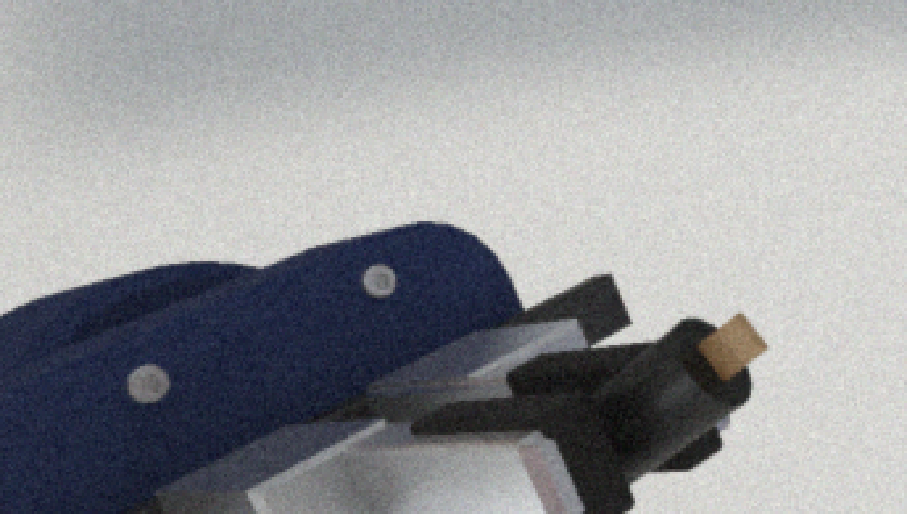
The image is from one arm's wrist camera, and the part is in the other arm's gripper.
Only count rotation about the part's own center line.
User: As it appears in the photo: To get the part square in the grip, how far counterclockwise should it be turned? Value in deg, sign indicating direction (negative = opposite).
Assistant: -5
